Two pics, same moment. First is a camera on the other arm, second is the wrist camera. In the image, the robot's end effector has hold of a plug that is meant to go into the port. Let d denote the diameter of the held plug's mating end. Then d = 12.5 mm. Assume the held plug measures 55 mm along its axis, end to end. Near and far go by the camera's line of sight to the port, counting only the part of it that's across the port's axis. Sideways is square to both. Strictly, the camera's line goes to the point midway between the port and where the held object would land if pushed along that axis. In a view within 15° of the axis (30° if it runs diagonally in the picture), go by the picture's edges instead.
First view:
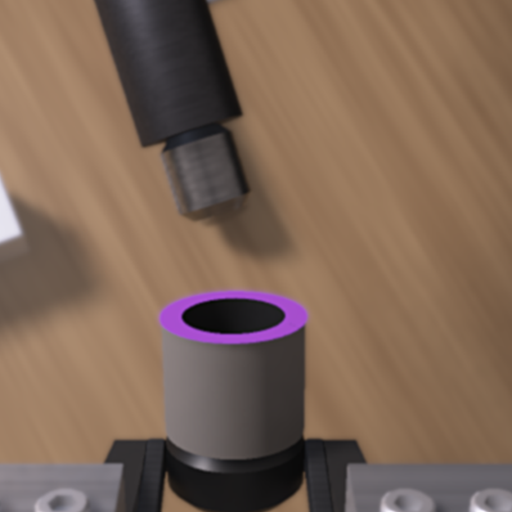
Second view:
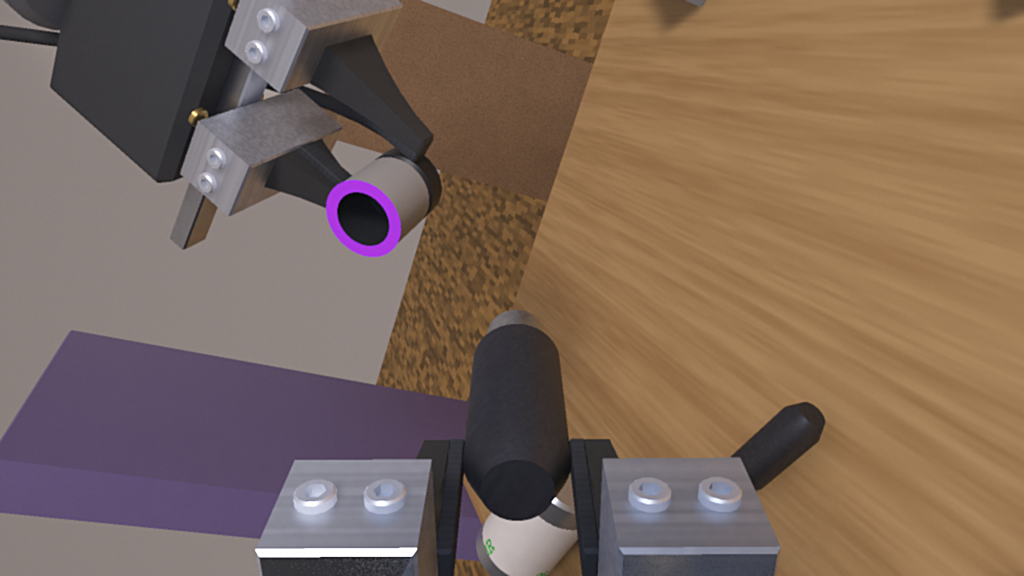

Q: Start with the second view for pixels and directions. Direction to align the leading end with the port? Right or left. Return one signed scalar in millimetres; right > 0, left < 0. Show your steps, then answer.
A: Leading end at [516, 332], port at [363, 219]
Gap along the axis ≈ 2.0 mm
Pushed straight in, it lands at [519, 327]
Its miss has a component of 188.7 px right
Scale that way ≈ 4.58 px/mm
Offset = 188.7 / 4.58 = 41.2 mm
So: -41.2
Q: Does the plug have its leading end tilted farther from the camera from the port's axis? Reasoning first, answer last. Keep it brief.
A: Leading end at [516, 332]
50 mm back along its center line: [517, 471]
If it were straight, that would be at [415, 491]
The difference has a component of 67.0 px closer to the camera
At about 4.3 px/mm, that's 67.0 / 4.3 = 15.6 mm
Its tail end leans asin(15.6 / 50) = 18° that way, so its leading end points farther from the camera
So: Yes
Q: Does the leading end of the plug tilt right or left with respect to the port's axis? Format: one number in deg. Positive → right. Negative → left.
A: -10
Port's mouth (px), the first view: [233, 315]
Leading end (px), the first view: [219, 213]
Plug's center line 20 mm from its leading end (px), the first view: [181, 96]
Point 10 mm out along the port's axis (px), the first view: [232, 238]
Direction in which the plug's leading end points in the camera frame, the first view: [0.30, 0.95, 0.07]
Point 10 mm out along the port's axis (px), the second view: [339, 238]
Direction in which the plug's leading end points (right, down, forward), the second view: [0.00, -0.38, 0.92]
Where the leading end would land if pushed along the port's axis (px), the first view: [219, 226]
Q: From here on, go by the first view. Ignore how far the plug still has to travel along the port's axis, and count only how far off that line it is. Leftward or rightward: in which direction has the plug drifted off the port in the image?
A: Leftward
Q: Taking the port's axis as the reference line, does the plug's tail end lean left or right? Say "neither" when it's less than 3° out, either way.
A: Left
